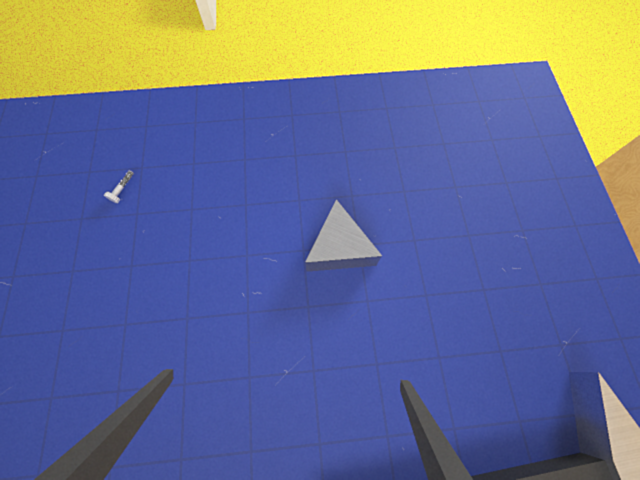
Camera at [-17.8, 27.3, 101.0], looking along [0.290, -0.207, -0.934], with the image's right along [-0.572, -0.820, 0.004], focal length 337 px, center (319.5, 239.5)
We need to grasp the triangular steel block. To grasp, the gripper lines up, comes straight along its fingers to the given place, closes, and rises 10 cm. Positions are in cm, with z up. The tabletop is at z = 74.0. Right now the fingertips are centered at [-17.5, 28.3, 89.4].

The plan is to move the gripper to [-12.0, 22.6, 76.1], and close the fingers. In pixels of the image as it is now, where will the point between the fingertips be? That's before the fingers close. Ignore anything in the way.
[325, 265]

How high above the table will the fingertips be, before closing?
2.1 cm

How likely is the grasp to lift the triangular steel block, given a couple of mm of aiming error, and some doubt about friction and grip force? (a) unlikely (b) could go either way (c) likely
b

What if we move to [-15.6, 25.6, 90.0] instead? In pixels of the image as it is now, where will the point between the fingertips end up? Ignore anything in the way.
[320, 279]

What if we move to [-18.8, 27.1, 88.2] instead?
[337, 390]

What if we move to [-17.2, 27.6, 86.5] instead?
[303, 360]

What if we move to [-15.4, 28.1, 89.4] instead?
[258, 322]
